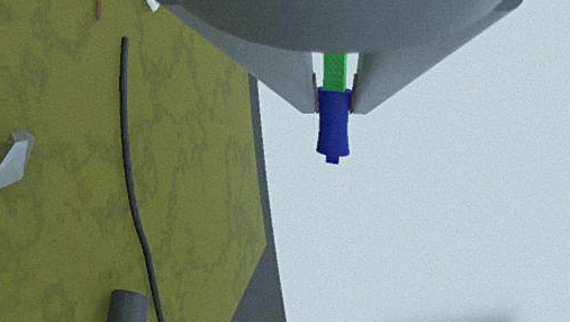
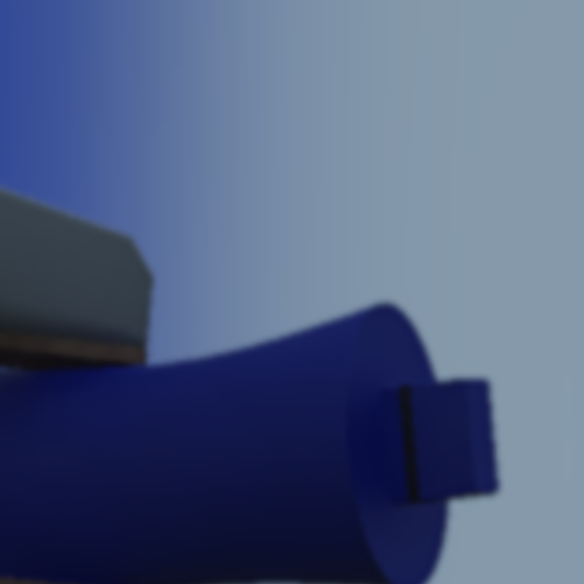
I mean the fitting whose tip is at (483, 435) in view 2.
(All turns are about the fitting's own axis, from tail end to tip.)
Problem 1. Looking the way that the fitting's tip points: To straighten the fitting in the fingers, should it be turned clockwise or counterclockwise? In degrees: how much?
counterclockwise, 15°

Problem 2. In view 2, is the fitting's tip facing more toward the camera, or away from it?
toward
